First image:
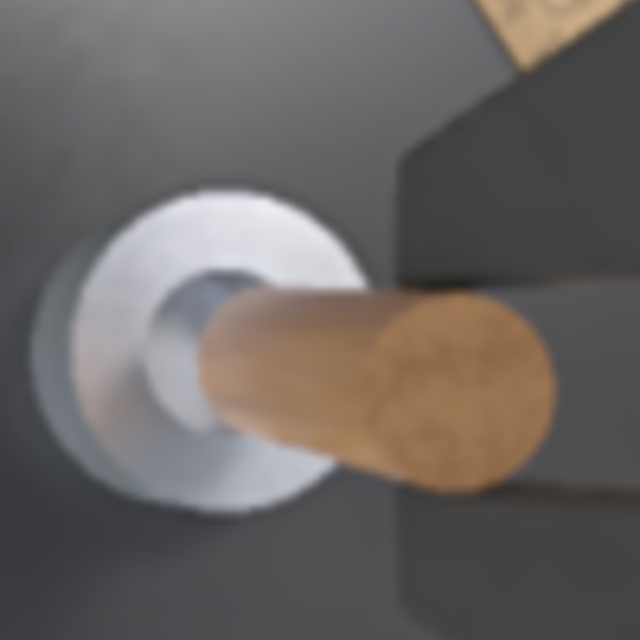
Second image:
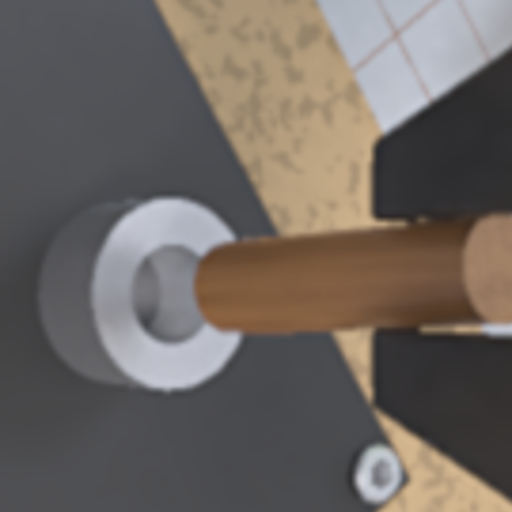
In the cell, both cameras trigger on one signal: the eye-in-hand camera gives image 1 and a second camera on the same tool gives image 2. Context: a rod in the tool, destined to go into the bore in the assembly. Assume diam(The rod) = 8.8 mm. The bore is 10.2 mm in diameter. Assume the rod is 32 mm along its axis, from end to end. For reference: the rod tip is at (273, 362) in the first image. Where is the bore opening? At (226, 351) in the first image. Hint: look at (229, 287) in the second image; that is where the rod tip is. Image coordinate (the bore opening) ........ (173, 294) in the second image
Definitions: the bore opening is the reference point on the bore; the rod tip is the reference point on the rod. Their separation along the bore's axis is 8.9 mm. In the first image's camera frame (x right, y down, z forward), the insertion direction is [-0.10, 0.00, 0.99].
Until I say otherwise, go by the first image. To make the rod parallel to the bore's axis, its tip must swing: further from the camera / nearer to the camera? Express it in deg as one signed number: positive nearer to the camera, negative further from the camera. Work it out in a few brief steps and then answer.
If it were straight, the rod would be seen about 19° from end-on
It's seen about 15° from end-on
Its back end leans 19 - 15 = 4° nearer to the camera, so its tip points further from the camera
Final answer: 4
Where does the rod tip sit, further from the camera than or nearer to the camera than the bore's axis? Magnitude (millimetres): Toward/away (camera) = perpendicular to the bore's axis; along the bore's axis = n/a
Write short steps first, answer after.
The first image: tip at (273, 362), bore at (226, 351)
The second image: tip at (229, 287), bore at (173, 294)
Let g be the gap along the axis, d the offset away from the first image's camera, and s the offset downward in the first image
s ≈ 0.7 mm
In the first image it looks 2.6 mm out along the axis: 0.3 g + 0.95 d - 0.01 s = 2.6
In the second image it looks 5.3 mm out along the axis: 0.59 g - 0.81 d - 0.04 s = 5.3
Solving: g = 8.9 mm, d = -0.1 mm
Final answer: Nearer, 0.1 mm
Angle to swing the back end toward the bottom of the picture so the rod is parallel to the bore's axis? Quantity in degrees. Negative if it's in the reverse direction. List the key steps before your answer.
Tip at (273, 362)
30 mm back along its center line: (445, 390)
If it were straight, that would be at (486, 356)
The difference has a component of 32.8 px toward the bottom of the picture
At about 21.83 px/mm, that's 32.8 / 21.83 = 1.5 mm
Its back end leans asin(1.5 / 30) = 3° that way, so its tip points toward the top of the picture
Final answer: -3
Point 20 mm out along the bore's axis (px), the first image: (342, 347)
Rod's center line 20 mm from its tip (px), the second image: (389, 277)
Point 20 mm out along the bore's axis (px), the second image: (306, 296)
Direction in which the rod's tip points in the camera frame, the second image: [-0.52, 0.05, 0.85]
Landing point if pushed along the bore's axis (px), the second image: (173, 287)
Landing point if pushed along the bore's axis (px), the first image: (225, 363)
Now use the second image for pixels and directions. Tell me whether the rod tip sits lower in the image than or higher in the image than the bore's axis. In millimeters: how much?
Higher, 0.7 mm
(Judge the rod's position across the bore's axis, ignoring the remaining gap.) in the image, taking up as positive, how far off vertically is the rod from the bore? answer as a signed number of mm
+0.7 mm
